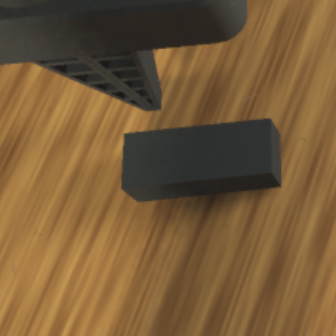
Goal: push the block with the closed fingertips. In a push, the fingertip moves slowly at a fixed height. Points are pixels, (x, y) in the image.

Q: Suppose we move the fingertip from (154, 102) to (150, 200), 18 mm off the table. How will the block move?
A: It slides, and turns counterclockwise by about 45° (seen from above).
